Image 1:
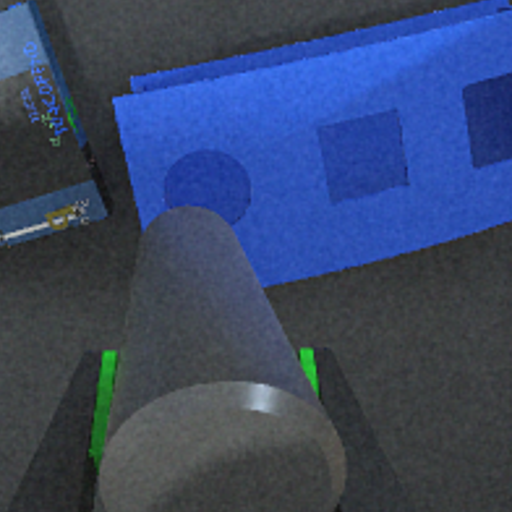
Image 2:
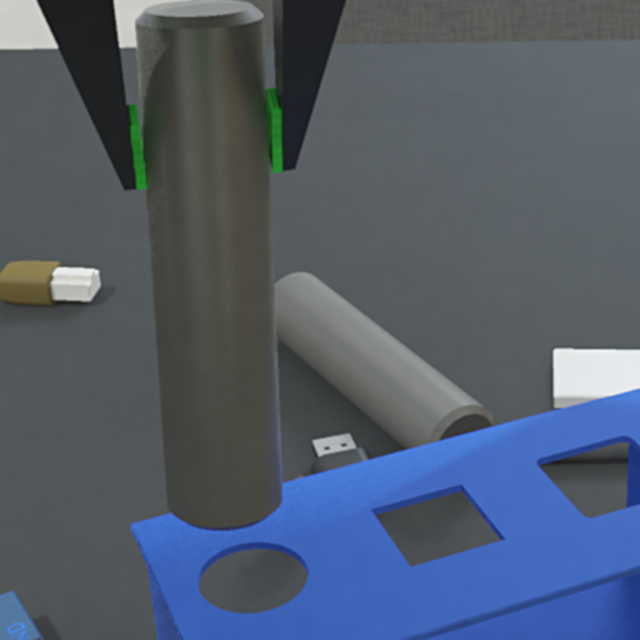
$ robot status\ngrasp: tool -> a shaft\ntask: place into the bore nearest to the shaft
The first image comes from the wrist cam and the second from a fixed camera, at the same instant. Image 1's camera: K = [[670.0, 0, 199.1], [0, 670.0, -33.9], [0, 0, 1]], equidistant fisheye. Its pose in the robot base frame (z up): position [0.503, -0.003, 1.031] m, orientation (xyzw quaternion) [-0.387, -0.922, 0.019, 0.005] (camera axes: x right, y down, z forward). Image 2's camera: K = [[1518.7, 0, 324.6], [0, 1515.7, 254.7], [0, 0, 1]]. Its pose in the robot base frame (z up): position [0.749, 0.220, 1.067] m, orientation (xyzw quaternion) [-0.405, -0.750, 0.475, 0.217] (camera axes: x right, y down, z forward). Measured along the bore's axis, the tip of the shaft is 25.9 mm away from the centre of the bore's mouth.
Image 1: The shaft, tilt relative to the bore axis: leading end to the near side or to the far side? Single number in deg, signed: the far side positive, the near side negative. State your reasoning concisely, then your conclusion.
Leading end at x=188, y=252
50 mm back along its center line: x=198, y=316
If it were straight, that would be at x=182, y=353
The difference has a component of 34.9 px to the near side
At about 4.69 px/mm, that's 34.9 / 4.69 = 7.4 mm
Its back end leans asin(7.4 / 50) = 9° that way, so its leading end points to the far side
Final answer: 9
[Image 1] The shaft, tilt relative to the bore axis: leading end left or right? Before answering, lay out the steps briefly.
Leading end at x=188, y=252
50 mm back along its center line: x=198, y=316
If it were straight, that would be at x=182, y=353
The difference has a component of 14.7 px right
At about 5.66 px/mm, that's 14.7 / 5.66 = 2.6 mm
Its back end leans asin(2.6 / 50) = 3° that way, so its leading end points left
Final answer: Left
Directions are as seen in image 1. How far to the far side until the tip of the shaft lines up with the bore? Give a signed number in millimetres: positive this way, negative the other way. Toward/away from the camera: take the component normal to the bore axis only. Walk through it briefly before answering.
Image 1: leading end at x=188, y=252, bore at x=207, y=192
Image 2: leading end at x=225, y=507, bore at x=252, y=576
Let g be the gap along the axis, d the offset away from image 1's camera, and s the offset to the right in image 1
s ≈ -4.5 mm
In image 1 it looks 15.2 mm out along the axis: 0.29 g + 0.96 d + 0.04 s = 15.2
In image 2 it looks 15.1 mm out along the axis: 0.78 g - 0.62 d + 0.02 s = 15.1
Solving: g = 26.0 mm, d = 8.2 mm
Final answer: -8.2
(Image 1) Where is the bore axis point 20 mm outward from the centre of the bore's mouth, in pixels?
x=207, y=214
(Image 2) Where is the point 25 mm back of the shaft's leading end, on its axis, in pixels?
x=219, y=400
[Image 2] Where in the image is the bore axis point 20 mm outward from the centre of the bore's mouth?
x=245, y=505
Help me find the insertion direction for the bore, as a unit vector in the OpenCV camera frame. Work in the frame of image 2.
[0.06, 0.89, 0.45]
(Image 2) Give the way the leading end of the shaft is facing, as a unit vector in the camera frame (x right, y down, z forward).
[0.03, 0.95, 0.31]
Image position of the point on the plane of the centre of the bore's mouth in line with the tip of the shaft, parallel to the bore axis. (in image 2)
x=235, y=602
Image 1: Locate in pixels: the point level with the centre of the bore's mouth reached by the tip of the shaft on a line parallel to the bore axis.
x=190, y=218
